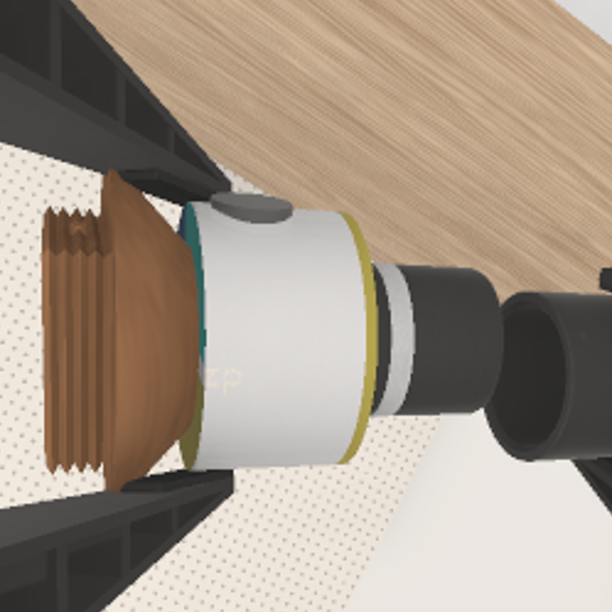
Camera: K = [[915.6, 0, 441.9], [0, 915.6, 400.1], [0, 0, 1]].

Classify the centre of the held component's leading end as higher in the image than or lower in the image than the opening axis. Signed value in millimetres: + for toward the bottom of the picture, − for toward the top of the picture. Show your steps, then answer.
Tip at (472, 341), opening at (521, 376)
Gap along the axis ≈ 12.1 mm
Pushed straight in, it lands at (526, 342)
Its miss has a component of 34.2 px toward the top of the picture
Scale that way ≈ 5.06 px/mm
Offset = 34.2 / 5.06 = 6.8 mm
Final answer: -6.8
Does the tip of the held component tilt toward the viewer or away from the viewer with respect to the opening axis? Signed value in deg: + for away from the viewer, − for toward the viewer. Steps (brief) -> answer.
If it were straight, the held component would be seen about 60° from end-on
It's seen about 65° from end-on
Its tail end leans 65 - 60 = 5° away from the viewer, so its tip points toward the viewer
Final answer: -5
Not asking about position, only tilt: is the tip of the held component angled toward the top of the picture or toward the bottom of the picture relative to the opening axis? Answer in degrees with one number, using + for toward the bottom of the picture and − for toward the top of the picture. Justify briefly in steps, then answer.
Tip at (472, 341)
50 mm back along its center line: (204, 337)
If it were straight, that would be at (210, 337)
The difference has a component of 0.9 px toward the top of the picture
At about 5.99 px/mm, that's 0.9 / 5.99 = 0.2 mm
Its tail end leans asin(0.2 / 50) = 0° that way
Final answer: 0
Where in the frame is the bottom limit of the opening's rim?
(521, 446)
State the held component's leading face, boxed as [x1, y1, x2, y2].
[446, 272, 503, 410]
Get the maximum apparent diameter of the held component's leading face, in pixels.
138 px
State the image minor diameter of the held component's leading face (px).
57 px
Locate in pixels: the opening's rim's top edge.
(522, 305)
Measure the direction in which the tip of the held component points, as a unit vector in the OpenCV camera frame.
[0.92, -0.01, 0.39]
